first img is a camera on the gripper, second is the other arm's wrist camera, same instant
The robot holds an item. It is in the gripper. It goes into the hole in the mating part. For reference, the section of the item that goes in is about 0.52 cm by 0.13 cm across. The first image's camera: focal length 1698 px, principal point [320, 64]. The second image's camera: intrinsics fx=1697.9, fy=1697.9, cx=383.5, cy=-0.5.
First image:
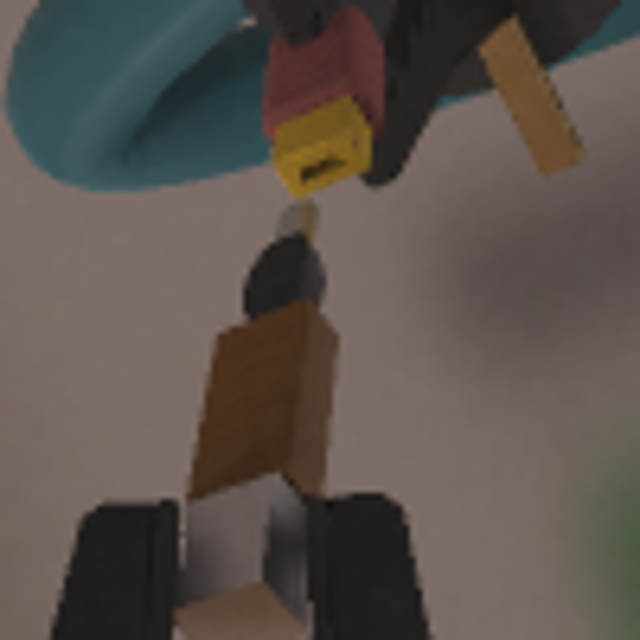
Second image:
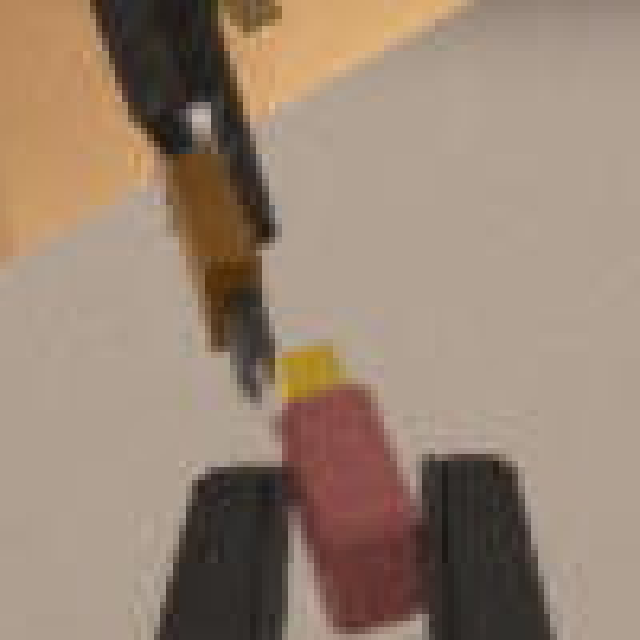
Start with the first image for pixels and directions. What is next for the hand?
Swing the item's rear end 3° right, pivoting on its tip. Roll it 2° clockwise, as seen from its rear end. Shift the item 2.5 mm right and 5.1 mm towards the camera. Then slide it straight in.

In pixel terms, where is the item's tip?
[296, 206]

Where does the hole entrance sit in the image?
[321, 167]

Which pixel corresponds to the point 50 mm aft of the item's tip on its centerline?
[240, 592]

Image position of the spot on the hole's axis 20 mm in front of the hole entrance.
[316, 292]

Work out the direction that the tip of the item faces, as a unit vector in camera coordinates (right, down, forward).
[0.08, -0.56, 0.82]

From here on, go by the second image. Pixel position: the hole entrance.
[307, 383]

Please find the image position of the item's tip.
[278, 428]

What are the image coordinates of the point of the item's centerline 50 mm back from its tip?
[186, 158]

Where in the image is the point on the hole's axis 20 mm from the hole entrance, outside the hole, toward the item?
[260, 253]

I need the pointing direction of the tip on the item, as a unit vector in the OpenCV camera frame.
[0.27, 0.42, -0.87]

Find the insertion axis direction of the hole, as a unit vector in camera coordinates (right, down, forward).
[0.27, 0.47, -0.84]

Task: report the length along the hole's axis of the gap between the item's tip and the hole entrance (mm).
0.3 mm

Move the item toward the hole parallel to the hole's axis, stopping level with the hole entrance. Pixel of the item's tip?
[278, 429]

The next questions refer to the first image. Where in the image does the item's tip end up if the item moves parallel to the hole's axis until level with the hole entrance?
[296, 205]
